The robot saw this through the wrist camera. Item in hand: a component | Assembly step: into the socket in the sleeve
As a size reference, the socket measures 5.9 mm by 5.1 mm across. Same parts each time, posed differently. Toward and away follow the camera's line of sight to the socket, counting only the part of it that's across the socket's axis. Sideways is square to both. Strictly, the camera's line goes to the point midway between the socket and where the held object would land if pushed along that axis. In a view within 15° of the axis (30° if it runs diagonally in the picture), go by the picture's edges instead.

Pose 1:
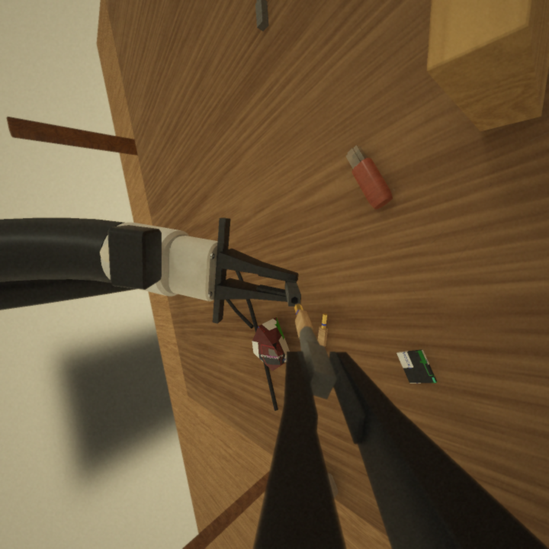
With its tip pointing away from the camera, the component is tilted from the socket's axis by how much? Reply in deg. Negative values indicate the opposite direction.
0
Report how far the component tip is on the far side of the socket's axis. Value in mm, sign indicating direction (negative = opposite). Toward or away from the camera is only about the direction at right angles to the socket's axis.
0.8
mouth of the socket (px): (294, 300)

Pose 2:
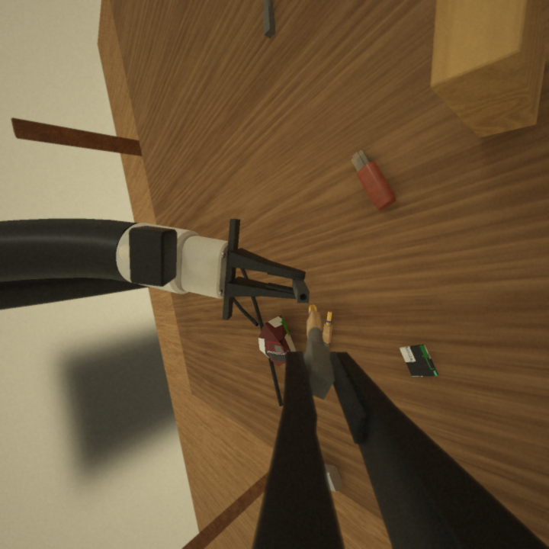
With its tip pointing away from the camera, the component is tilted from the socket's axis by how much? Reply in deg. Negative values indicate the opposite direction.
4
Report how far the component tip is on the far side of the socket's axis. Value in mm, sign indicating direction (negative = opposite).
1.4
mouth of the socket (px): (303, 297)

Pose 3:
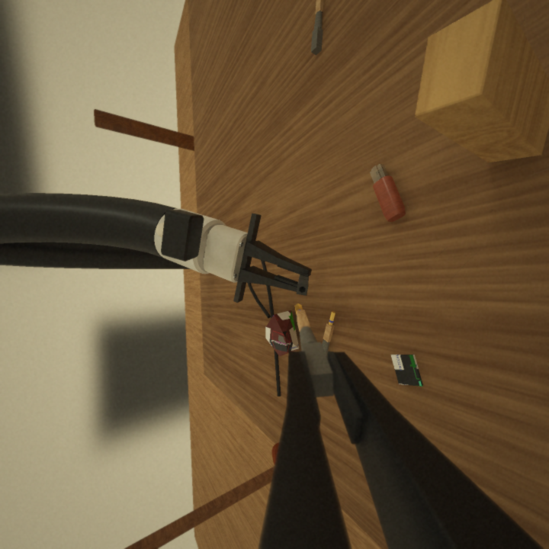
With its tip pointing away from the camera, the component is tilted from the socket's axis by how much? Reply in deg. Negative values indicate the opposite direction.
0
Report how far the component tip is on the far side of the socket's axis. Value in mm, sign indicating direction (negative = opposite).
-0.1
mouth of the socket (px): (302, 289)

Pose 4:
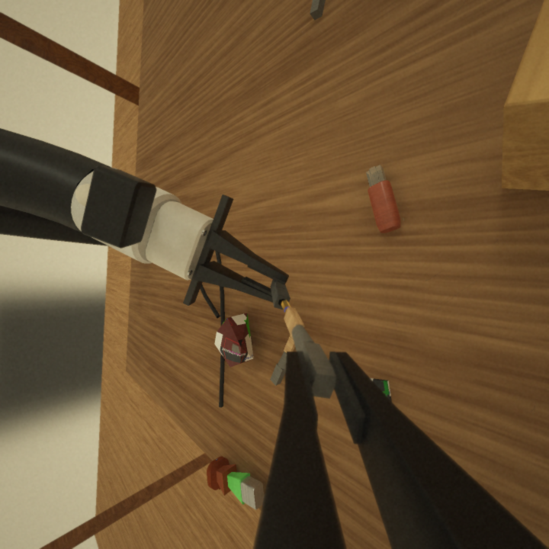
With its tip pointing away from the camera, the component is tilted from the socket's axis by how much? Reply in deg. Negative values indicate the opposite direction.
-2
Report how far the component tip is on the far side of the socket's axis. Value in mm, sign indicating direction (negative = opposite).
0.5
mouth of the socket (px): (282, 302)

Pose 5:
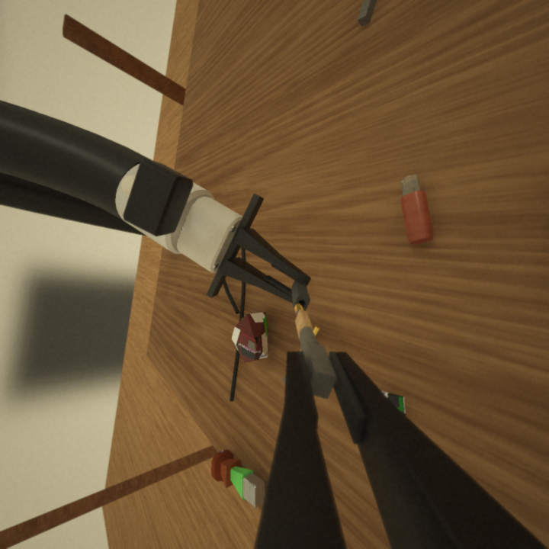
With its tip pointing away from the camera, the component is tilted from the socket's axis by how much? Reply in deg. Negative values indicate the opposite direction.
0
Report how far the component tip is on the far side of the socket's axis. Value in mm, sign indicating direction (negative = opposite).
1.2
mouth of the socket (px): (301, 303)

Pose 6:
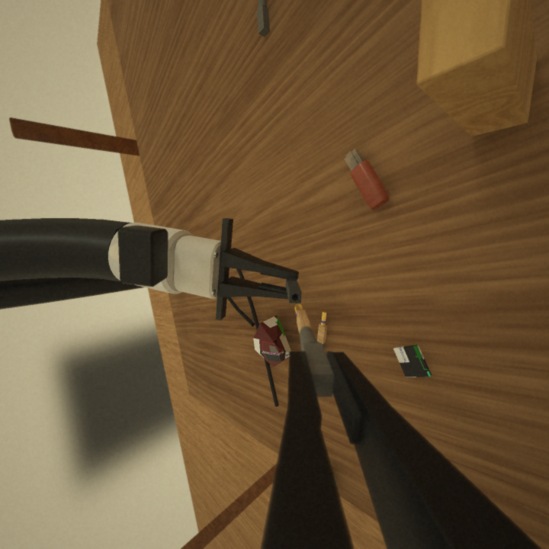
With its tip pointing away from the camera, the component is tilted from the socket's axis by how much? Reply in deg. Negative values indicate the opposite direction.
0
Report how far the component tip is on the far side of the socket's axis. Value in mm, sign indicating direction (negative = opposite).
0.0
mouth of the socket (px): (295, 297)
